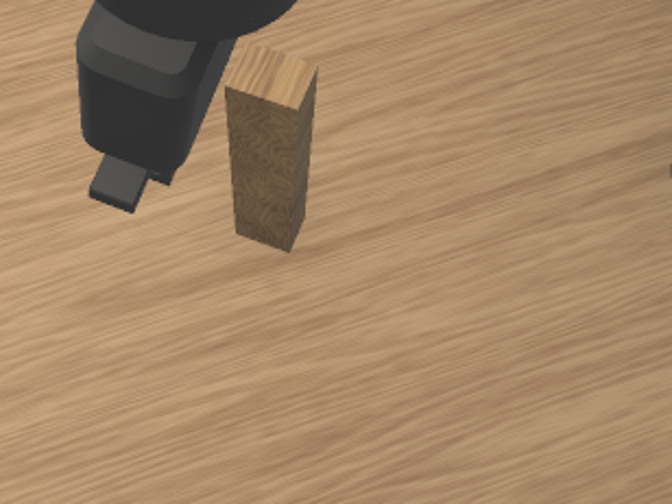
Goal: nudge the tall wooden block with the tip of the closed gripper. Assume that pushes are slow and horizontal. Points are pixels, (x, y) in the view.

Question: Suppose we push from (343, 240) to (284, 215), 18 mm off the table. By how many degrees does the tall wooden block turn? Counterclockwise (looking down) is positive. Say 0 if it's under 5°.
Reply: 0
